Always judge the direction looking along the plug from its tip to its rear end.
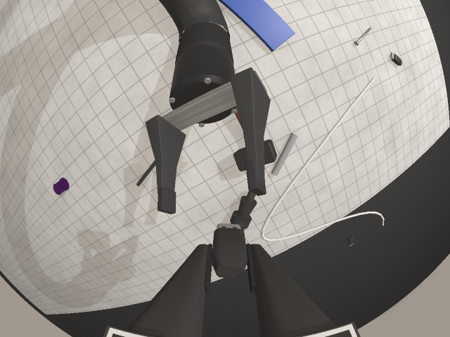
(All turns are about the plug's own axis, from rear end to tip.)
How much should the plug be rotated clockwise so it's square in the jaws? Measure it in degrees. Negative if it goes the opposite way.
5
